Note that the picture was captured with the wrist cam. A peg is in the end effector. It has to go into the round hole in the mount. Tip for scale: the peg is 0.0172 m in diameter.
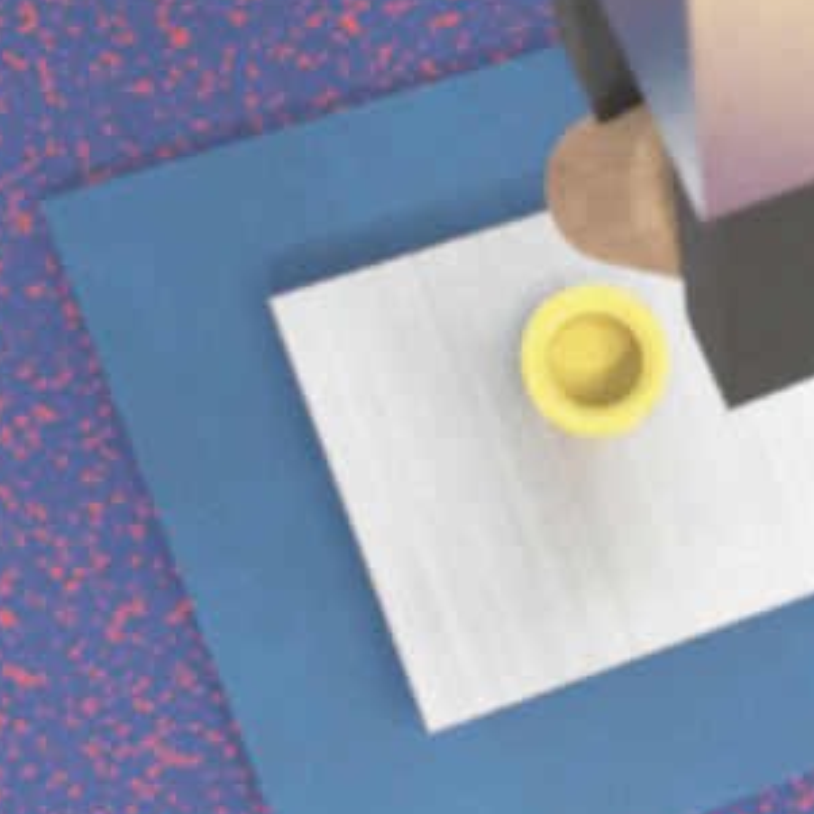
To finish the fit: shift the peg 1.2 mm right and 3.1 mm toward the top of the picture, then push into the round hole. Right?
Not yet. That move goes the wrong way. Tilt the peg's back end 10° left and 17° toward the top of the picture, pivoting on its bottom. Move the peg 1.2 mm right and 3.1 mm toward the bottom of the picture. Then guide it straight in.
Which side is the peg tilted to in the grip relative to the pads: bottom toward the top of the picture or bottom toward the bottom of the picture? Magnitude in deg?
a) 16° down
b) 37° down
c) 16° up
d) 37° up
d
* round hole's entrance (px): (595, 357)
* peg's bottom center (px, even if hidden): (614, 189)
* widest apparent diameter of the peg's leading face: 118 px
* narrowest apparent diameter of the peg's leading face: 108 px
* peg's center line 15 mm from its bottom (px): (645, 189)
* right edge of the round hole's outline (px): (645, 358)
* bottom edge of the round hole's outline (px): (595, 406)
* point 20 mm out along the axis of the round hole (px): (601, 332)
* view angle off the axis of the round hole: 12°
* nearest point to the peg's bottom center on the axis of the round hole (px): (624, 215)
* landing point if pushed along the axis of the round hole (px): (589, 339)
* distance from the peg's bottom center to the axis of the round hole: 3.3 mm
